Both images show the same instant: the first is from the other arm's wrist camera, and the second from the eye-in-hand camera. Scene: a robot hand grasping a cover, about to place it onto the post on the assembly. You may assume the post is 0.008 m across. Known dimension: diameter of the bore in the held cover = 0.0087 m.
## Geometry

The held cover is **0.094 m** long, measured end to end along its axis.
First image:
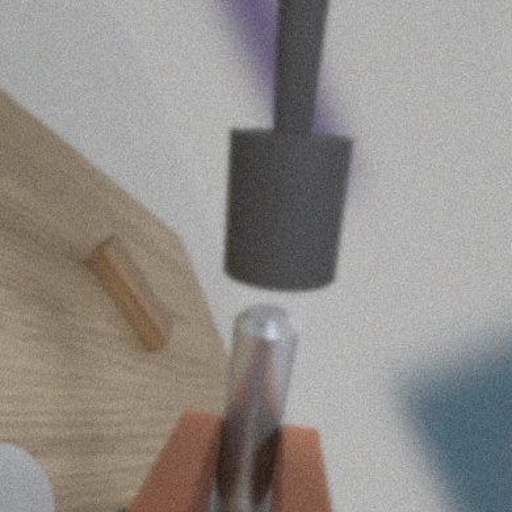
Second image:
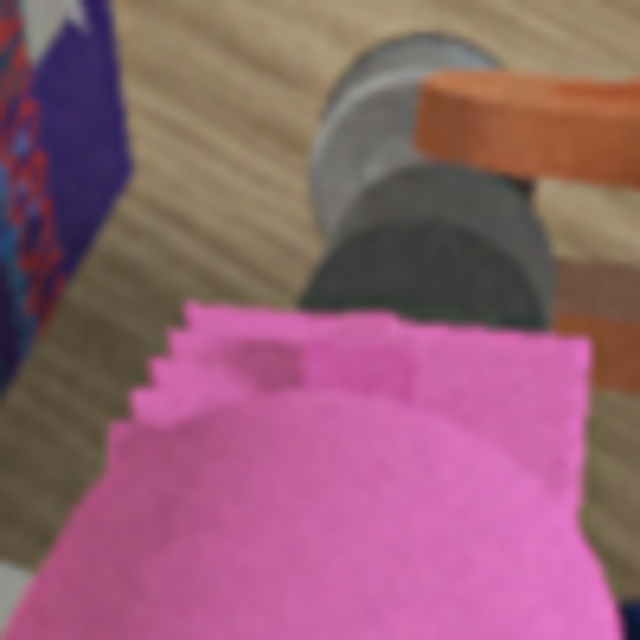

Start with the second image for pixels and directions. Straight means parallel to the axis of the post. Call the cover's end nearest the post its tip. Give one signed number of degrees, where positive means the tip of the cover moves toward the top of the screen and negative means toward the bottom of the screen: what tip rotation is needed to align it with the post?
-3
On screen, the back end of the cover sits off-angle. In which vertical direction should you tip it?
Up
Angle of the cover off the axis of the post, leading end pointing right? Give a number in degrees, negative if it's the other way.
4
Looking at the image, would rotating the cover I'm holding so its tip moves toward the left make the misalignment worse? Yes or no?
No
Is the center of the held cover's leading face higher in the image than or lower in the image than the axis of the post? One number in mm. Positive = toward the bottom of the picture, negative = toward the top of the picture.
0
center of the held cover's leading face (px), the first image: (279, 274)
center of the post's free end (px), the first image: (268, 312)
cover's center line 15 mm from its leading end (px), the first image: (291, 133)
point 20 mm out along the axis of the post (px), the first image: (295, 137)
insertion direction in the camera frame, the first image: [-0.13, 0.87, 0.47]
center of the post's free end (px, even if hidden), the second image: (415, 264)
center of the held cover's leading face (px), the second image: (439, 274)
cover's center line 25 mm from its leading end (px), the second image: (403, 399)
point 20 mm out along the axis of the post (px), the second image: (410, 333)
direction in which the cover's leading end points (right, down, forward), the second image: [0.15, -0.27, 0.95]
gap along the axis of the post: 5 mm
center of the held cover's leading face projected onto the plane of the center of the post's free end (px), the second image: (440, 257)
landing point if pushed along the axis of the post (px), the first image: (272, 317)
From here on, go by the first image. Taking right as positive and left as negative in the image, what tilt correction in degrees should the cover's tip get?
-4°
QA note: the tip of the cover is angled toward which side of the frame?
Right
